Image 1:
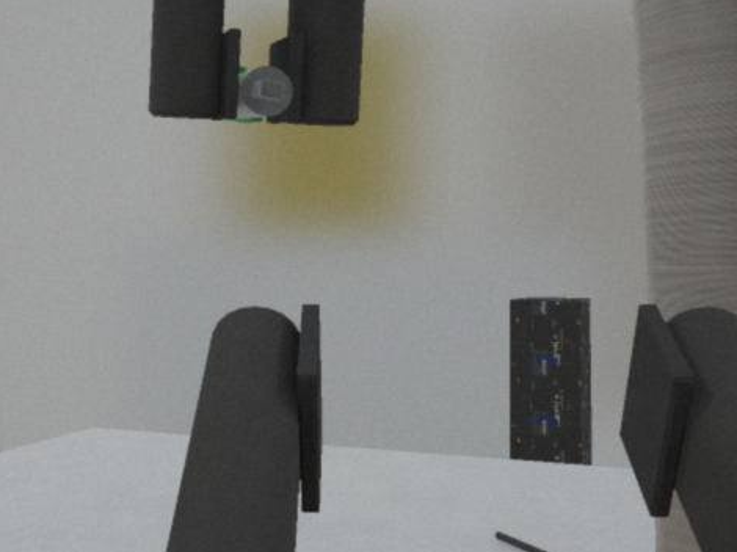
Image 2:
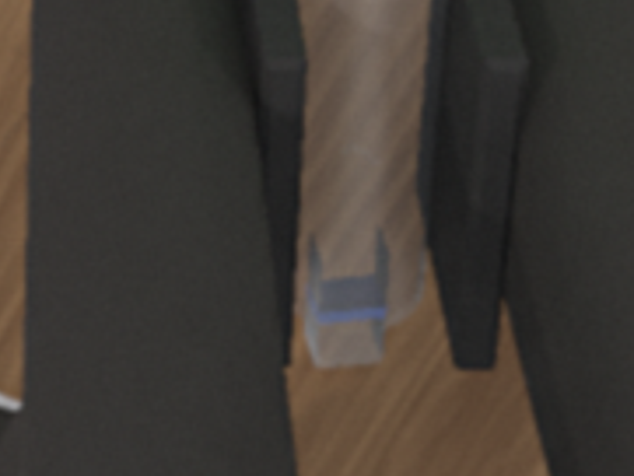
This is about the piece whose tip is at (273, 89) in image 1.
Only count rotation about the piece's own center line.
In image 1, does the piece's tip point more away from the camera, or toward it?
toward
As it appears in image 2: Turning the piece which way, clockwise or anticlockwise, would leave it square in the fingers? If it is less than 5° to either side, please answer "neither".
clockwise
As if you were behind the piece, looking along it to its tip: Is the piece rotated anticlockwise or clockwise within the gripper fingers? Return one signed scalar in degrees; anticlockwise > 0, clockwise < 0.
9
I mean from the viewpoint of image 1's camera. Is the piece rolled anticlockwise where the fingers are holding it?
no
